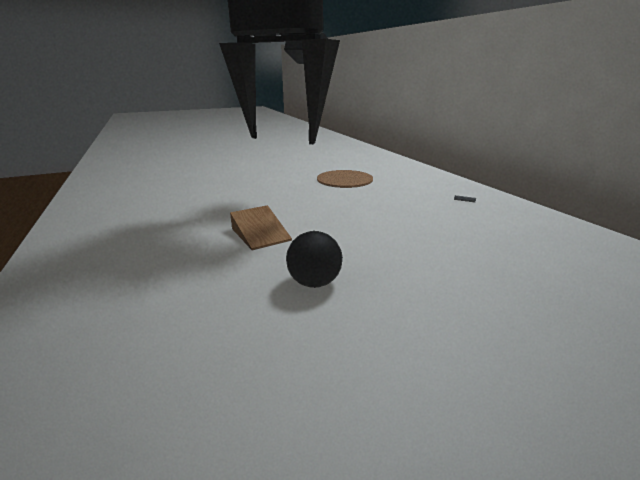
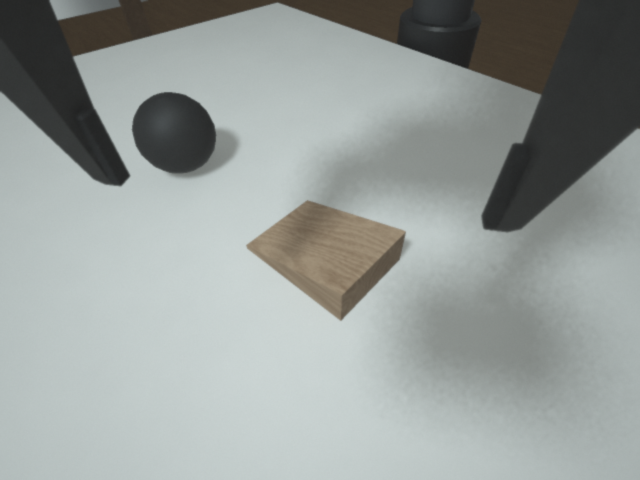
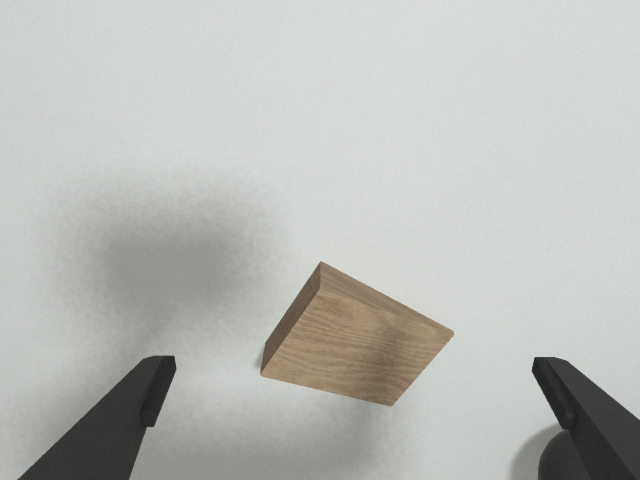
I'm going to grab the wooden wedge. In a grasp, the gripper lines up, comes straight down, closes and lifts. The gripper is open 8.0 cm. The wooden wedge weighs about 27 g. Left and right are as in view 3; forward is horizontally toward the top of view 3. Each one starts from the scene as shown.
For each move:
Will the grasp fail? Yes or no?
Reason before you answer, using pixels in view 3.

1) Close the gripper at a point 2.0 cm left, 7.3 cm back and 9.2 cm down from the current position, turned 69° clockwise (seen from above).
Open fingertips: (258, 284) and (326, 418)
Their height above the table: 0.7 cm
Way in: clear.
The fingers overlap it by 1.5 cm from their tips.
They only catch its edge, so the first finger pushes it aside.
Answer: Yes

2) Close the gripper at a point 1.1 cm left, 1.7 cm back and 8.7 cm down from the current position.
Open fingertips: (212, 250) and (416, 250)
Their height above the table: 1.2 cm
Way in: clear.
Between the pads: nothing. They close 0.9 cm to the side of it.
Answer: Yes

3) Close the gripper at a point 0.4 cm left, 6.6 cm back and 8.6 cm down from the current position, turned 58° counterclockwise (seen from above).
Open fingertips: (284, 411) and (384, 284)
Their height above the table: 1.3 cm
Way in: clear.
The fingers overlap it by 0.4 cm from their tips.
Width at the pads: 4.9 cm
Once gripped, the pads press on it head-on.
Weight: about 27 g
Center of mass: (342, 338), 0.3 cm horizontally from the middle of where it's gripped
The pads can hold that.
Answer: No
